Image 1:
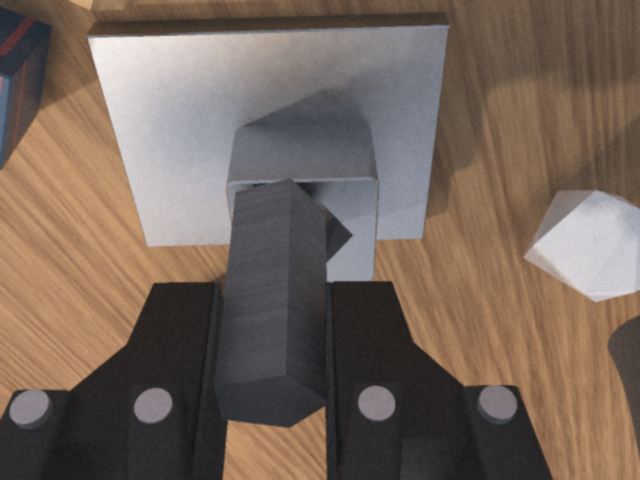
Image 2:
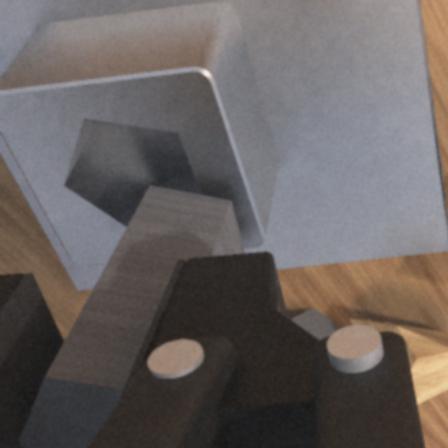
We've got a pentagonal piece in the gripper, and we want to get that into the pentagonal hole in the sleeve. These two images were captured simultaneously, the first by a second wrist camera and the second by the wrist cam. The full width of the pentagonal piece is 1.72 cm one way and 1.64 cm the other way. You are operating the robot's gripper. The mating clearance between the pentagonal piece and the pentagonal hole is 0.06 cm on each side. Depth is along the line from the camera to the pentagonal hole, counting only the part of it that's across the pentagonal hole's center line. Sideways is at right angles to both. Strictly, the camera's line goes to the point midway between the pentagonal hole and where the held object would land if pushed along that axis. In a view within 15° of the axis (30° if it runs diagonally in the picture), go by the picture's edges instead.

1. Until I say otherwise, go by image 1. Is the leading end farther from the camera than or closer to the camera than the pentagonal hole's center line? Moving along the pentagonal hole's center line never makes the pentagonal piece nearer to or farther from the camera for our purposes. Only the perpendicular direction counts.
closer

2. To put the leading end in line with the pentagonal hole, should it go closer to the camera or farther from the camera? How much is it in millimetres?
9 mm farther

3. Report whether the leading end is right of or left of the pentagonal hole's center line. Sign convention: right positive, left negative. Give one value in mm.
-6

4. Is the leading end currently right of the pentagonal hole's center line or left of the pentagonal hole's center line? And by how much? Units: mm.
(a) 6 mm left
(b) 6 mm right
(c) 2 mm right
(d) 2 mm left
a

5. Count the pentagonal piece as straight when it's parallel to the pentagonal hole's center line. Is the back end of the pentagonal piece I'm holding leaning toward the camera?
No.

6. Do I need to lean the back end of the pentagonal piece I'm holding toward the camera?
Yes.

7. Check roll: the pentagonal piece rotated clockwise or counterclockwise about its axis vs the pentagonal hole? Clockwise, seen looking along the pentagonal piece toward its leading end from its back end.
clockwise

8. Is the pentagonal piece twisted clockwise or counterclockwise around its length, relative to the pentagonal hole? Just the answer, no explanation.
clockwise
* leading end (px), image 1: x=277, y=211
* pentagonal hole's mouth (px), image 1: x=304, y=236
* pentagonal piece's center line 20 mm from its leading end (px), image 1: x=273, y=298
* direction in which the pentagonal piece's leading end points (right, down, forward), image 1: [-0.02, -0.75, 0.66]
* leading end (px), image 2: x=188, y=239
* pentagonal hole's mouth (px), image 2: x=134, y=177
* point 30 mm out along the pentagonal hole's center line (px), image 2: x=69, y=335
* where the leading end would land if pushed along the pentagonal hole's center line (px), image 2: x=192, y=227
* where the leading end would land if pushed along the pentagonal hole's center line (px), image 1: x=277, y=202
